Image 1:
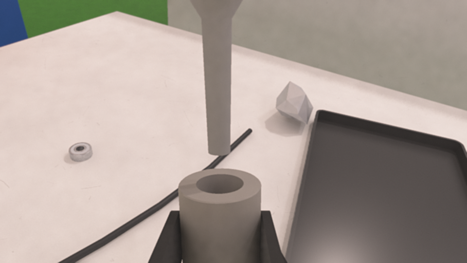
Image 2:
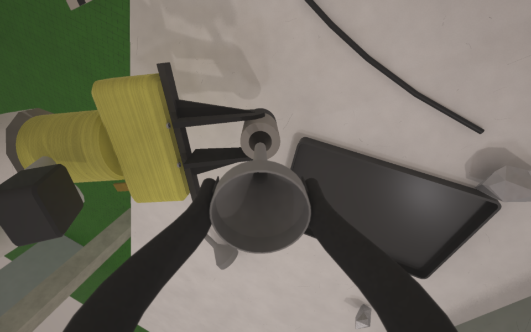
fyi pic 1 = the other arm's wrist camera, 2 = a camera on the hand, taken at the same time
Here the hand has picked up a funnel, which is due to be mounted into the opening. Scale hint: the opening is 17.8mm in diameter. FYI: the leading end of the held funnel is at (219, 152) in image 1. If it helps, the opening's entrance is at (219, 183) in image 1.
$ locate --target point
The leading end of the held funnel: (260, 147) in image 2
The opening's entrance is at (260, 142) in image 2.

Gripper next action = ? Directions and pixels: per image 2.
It's lined up and straight, so push it straight in.
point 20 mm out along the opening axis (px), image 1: (218, 131)
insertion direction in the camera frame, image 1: [0.01, 0.96, 0.27]
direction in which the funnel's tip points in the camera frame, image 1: [0.01, 0.96, 0.27]
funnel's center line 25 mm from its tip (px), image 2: (260, 161)
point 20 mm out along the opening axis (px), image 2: (260, 151)
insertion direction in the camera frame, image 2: [0.00, -0.43, 0.90]
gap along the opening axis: 12.3 mm
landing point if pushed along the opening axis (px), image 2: (260, 142)
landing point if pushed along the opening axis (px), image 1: (219, 183)
